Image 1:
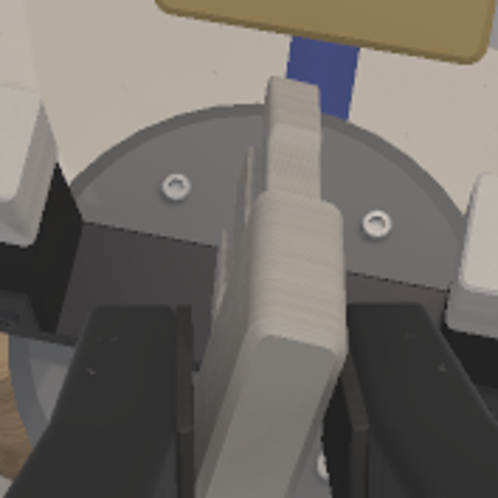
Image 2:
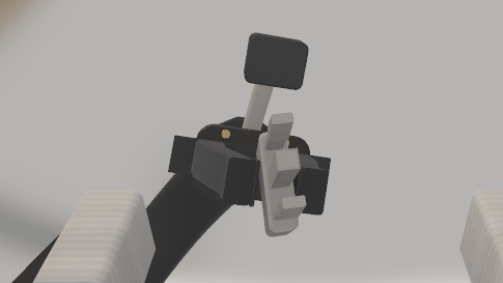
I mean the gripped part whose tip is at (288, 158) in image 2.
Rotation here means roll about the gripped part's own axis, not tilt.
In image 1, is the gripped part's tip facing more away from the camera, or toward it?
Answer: Away
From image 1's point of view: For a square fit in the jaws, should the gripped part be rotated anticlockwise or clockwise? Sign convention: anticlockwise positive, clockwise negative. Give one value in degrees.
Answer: 14
